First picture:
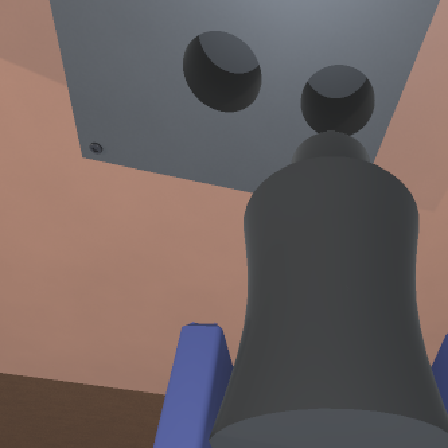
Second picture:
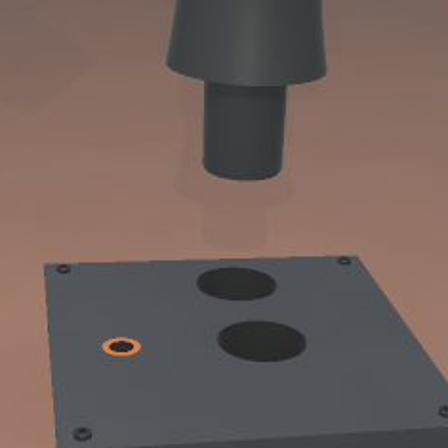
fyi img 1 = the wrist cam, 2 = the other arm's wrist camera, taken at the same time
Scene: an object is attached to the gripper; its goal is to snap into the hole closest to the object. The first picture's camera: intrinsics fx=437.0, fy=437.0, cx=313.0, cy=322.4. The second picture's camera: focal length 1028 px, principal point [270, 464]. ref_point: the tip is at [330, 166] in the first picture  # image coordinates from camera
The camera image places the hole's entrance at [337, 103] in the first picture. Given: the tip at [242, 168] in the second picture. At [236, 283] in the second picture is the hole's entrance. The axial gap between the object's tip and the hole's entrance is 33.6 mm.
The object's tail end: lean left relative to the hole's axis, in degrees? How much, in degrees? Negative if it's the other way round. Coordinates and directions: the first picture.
0.0
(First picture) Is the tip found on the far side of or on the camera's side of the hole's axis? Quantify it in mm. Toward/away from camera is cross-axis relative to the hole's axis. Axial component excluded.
camera's side, 1.0 mm
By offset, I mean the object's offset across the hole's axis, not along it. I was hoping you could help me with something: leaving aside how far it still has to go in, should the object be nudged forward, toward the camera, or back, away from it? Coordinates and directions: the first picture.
back
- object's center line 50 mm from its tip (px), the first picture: [331, 317]
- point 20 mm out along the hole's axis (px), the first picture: [338, 140]
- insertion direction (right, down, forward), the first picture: [0.02, -0.81, 0.58]
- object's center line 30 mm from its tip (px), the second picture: [247, 48]
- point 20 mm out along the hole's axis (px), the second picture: [239, 215]
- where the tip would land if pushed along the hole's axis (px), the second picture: [237, 287]
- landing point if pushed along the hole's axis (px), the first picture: [330, 101]
